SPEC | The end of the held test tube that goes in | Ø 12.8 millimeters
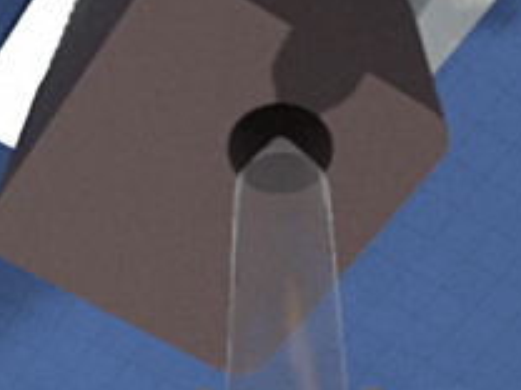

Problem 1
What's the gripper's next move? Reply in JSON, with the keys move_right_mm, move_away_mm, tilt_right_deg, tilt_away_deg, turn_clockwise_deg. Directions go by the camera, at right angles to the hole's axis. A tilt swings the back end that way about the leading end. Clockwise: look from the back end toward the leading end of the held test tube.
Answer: {"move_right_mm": -0.1, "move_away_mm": 2.5, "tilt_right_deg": 0, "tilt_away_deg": 0, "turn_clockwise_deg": 0}
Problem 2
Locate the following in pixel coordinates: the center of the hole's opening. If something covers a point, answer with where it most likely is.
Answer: (280, 149)
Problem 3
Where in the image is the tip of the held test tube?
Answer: (280, 147)
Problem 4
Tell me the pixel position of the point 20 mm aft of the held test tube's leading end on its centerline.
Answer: (282, 230)
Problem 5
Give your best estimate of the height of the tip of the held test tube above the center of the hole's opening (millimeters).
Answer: 3.4
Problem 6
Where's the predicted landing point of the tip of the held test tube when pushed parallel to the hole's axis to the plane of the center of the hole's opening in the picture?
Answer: (280, 134)
